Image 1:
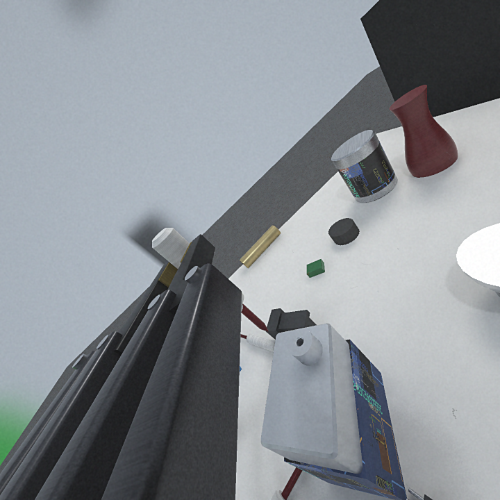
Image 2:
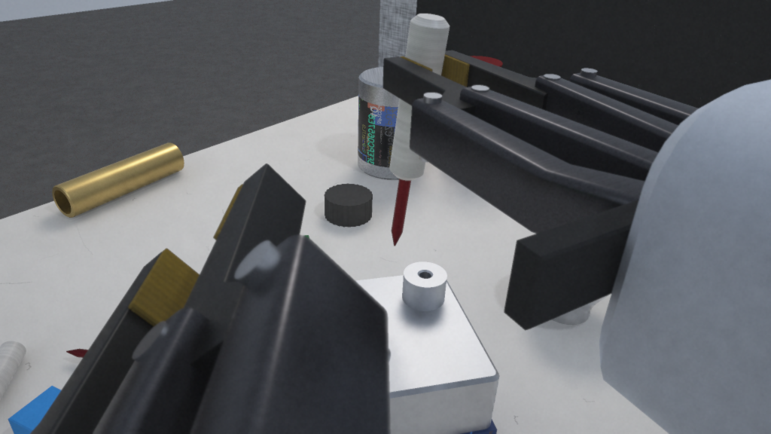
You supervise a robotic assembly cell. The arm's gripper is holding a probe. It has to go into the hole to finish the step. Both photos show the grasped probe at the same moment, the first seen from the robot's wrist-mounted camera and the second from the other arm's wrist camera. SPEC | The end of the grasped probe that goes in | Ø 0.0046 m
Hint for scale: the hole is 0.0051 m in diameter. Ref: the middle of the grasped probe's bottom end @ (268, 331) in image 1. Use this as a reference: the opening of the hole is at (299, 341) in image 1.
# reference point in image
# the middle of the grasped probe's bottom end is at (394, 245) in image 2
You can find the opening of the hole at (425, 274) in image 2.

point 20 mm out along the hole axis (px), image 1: (280, 324)
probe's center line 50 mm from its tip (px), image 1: (215, 284)
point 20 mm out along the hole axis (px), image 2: (428, 233)
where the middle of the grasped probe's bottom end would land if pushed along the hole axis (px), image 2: (393, 276)
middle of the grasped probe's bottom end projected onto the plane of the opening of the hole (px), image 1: (281, 342)
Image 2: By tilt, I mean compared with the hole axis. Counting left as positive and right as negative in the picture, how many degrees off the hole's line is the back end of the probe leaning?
-5°
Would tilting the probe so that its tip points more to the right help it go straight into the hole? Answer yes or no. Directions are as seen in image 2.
yes
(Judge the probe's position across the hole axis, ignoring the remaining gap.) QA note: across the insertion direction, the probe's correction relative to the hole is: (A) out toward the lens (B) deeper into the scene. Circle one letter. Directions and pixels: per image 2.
B
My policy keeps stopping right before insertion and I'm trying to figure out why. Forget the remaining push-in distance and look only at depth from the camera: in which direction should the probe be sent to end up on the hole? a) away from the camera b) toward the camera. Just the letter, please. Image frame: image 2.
a
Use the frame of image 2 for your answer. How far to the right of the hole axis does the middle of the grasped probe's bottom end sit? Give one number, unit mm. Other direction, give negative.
-13
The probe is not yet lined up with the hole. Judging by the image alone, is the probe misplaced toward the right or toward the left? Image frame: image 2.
Toward the left
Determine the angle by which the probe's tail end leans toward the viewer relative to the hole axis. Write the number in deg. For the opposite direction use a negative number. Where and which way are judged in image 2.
1
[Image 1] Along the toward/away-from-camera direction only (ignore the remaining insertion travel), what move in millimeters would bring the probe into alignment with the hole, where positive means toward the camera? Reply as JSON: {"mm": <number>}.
{"mm": 11}
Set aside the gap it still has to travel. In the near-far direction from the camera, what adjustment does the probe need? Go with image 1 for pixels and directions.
Move it nearer the camera.
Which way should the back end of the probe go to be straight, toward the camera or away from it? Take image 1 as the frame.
Away from the camera, by 5°.
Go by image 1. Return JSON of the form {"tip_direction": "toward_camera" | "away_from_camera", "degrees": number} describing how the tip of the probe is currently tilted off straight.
{"tip_direction": "away_from_camera", "degrees": 5}
